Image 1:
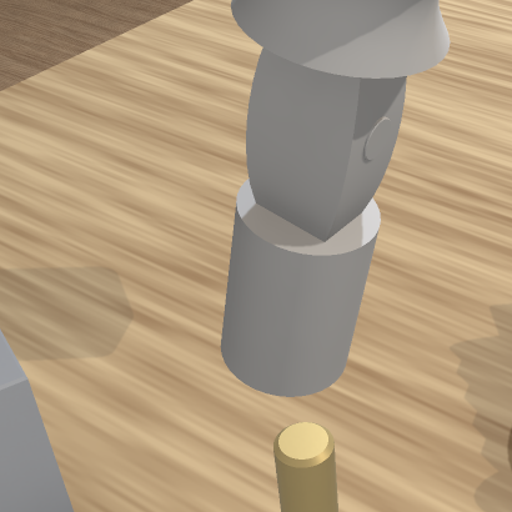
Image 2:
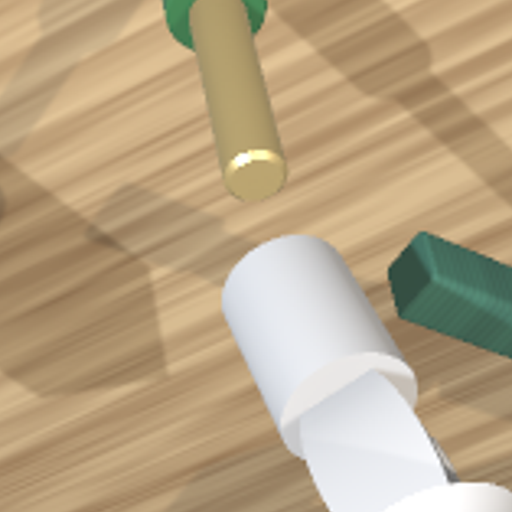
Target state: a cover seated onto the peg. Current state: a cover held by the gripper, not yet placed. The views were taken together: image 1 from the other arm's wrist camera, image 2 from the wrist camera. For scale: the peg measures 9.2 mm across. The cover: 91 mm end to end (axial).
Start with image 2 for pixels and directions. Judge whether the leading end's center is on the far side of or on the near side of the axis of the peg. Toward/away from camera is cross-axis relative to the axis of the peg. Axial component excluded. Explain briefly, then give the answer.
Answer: Image 2: leading end at (283, 288), peg at (256, 180)
Image 1: leading end at (284, 350), peg at (303, 440)
Let g be the gap along the axis, d the offset away from image 2's camera, and s the offset to the right in image 2
s ≈ 0.2 mm
In image 2 it looks 14.4 mm out along the axis: 0.67 g + 0.74 d = 14.4
In image 1 it looks 12.3 mm out along the axis: 0.68 g - 0.4 d - 0.61 s = 12.3
Solving: g = 19.4 mm, d = 1.9 mm
Final answer: far side

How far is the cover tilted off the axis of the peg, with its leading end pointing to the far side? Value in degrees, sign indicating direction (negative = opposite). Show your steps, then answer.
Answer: If it were straight, the cover would be seen about 47° from end-on
It's seen about 41° from end-on
Its back end leans 47 - 41 = 6° to the near side, so its leading end points to the far side
Final answer: +6

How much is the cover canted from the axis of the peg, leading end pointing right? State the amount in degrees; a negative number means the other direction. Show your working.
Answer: Leading end at (283, 288)
30 mm back along its center line: (367, 442)
If it were straight, that would be at (328, 474)
The difference has a component of 45.1 px right
At about 8.72 px/mm, that's 45.1 / 8.72 = 5.2 mm
Its back end leans asin(5.2 / 30) = 10° that way, so its leading end points left
Final answer: -10

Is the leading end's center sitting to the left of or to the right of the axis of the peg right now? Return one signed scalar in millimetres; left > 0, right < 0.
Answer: -0.2

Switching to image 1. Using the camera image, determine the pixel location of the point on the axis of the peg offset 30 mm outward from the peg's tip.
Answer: (289, 282)

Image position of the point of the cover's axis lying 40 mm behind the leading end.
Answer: (329, 91)

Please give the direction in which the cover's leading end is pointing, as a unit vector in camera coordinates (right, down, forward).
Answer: [-0.20, 0.72, 0.67]

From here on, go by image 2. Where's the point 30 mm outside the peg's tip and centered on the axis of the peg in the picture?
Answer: (294, 340)

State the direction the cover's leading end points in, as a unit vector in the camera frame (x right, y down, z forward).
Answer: [-0.30, -0.65, 0.70]

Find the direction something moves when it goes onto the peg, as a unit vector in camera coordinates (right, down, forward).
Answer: [-0.16, -0.77, 0.62]

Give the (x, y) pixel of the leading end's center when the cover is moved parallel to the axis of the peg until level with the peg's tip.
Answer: (260, 189)

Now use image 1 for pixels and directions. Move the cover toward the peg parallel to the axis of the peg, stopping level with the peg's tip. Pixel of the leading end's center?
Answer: (294, 447)

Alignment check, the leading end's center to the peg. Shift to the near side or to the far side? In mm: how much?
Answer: far side, 1.1 mm

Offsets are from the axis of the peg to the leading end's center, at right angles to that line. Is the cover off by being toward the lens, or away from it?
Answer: Toward the lens, 1.1 mm.
